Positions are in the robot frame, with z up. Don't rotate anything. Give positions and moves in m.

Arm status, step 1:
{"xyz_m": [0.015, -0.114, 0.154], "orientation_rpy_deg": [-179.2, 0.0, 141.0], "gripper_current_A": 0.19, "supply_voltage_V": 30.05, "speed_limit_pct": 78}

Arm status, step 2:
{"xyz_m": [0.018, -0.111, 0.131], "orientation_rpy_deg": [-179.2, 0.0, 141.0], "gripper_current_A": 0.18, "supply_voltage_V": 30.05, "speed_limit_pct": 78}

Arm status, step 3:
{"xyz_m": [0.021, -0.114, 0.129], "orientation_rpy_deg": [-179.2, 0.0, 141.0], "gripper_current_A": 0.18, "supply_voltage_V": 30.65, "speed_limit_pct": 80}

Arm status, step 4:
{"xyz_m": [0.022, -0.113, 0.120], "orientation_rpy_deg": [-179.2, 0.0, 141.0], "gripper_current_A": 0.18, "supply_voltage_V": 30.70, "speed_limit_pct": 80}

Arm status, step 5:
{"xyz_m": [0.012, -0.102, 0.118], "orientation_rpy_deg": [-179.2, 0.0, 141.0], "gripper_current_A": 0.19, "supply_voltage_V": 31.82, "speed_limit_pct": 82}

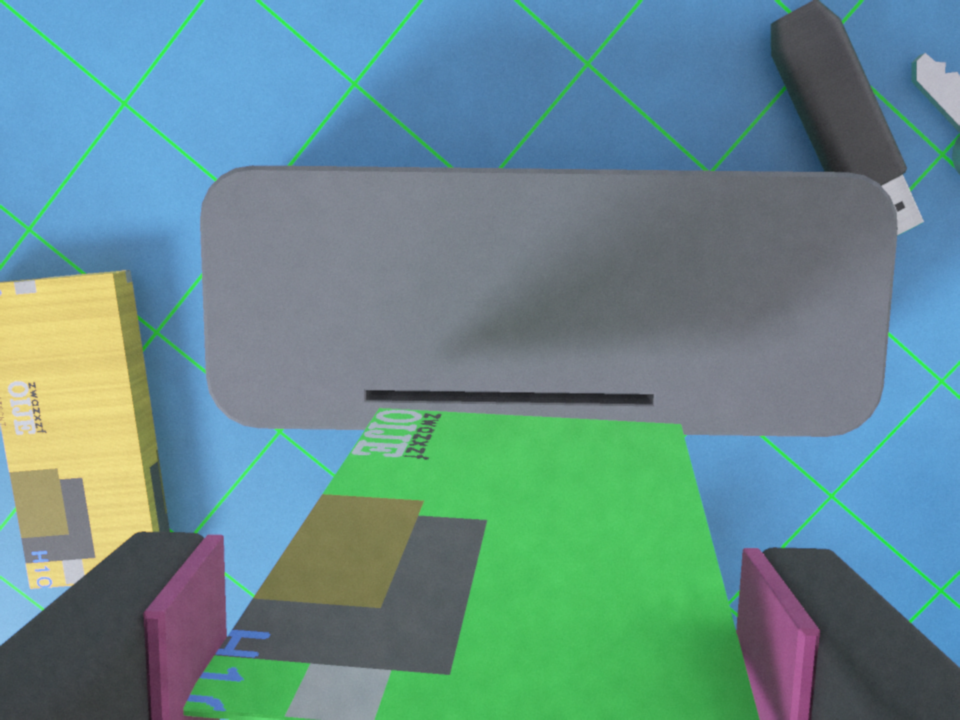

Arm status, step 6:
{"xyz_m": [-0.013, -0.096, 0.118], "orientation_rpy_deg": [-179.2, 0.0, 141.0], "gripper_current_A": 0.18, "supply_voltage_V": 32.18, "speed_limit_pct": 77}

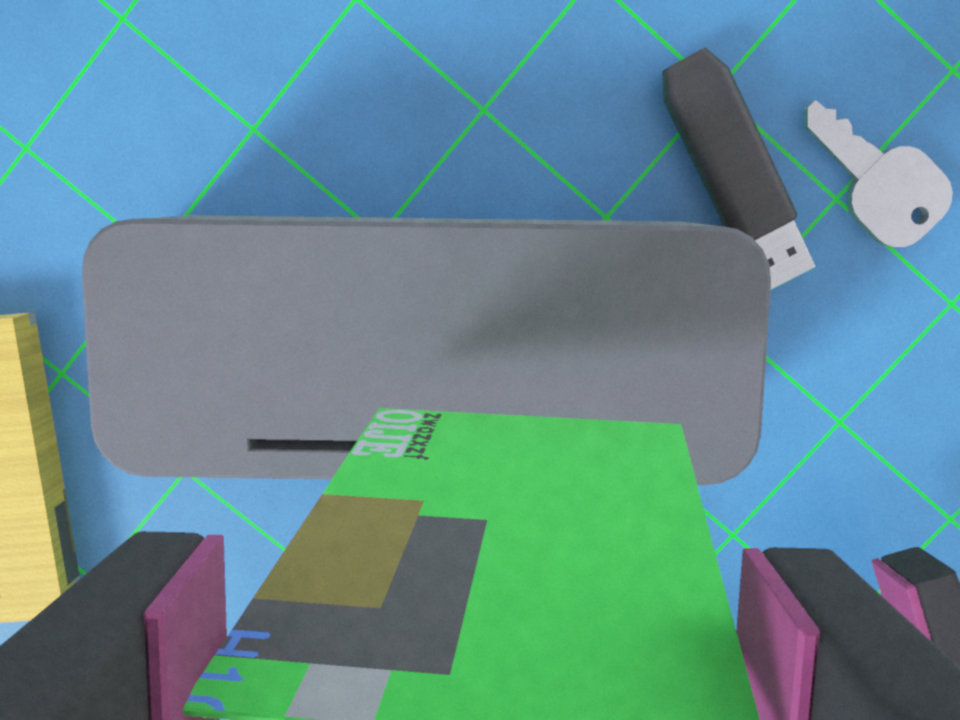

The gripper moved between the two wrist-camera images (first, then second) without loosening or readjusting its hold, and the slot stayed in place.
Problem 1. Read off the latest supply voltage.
32.18 V
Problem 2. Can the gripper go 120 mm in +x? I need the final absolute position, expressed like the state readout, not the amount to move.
[0.107, -0.096, 0.118]
